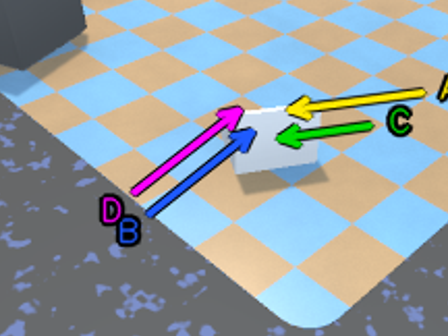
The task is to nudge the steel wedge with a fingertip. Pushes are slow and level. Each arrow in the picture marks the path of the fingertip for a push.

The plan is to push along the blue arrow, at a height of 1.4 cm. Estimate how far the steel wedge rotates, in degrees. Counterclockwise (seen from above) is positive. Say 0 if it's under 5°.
0

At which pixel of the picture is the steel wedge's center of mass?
[268, 129]

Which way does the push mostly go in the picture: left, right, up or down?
right

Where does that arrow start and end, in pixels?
From [149, 213] to [251, 132]
